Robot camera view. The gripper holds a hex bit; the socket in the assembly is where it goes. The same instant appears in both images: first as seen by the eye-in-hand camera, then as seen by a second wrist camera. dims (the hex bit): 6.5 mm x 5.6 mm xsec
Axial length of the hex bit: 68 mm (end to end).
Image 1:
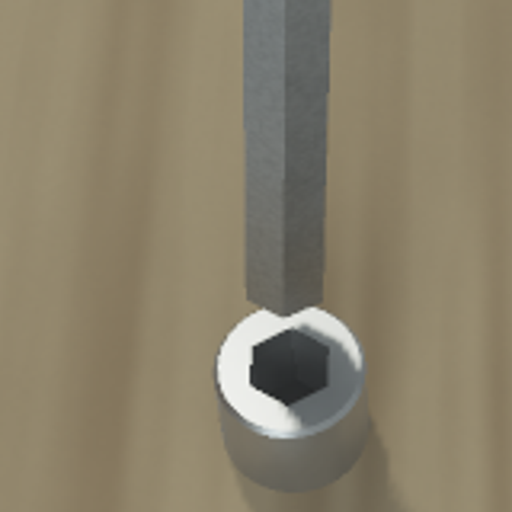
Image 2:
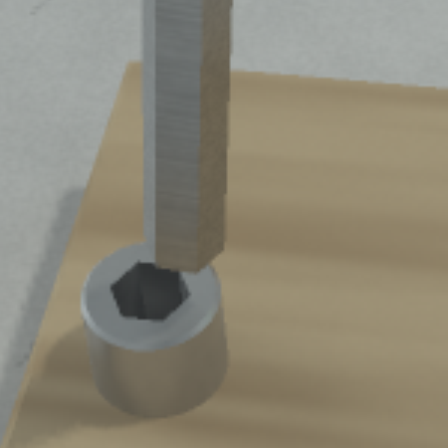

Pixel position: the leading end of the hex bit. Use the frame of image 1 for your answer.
(285, 286)

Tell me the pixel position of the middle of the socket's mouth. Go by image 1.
(289, 366)

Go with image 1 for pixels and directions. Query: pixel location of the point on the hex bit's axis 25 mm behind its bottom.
(287, 50)

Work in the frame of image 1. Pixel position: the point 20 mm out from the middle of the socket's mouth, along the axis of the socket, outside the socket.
(273, 214)

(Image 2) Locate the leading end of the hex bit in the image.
(183, 245)

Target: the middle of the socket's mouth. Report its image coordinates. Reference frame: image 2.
(150, 291)

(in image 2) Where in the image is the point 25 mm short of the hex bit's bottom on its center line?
(186, 25)

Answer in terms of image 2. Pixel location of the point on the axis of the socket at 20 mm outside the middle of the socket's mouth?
(125, 113)

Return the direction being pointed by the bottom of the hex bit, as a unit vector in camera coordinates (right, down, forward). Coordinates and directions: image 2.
[0.00, 0.75, 0.67]

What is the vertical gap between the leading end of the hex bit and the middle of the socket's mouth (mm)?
5.8 mm

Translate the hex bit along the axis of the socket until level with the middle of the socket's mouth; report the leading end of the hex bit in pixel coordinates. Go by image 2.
(189, 294)

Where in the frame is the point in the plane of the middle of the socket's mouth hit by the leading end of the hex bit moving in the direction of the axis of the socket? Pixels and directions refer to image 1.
(289, 328)

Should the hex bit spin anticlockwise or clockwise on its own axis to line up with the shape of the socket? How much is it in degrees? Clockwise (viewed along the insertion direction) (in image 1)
0.0 degrees

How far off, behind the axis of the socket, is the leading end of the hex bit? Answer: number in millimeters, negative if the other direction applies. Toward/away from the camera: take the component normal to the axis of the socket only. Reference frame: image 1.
3.2

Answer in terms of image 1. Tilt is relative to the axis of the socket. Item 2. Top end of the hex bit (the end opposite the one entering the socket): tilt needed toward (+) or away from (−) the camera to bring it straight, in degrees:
5.5°

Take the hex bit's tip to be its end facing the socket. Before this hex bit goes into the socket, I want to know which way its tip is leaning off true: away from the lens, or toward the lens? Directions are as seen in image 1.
Toward the lens

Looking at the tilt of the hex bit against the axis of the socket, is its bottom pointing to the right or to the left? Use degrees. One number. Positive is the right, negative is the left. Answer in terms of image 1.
-3.9

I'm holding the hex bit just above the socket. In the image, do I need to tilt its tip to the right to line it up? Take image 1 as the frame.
Yes

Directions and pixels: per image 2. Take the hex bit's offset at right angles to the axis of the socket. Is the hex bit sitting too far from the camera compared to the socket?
No

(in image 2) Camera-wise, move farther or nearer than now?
Farther
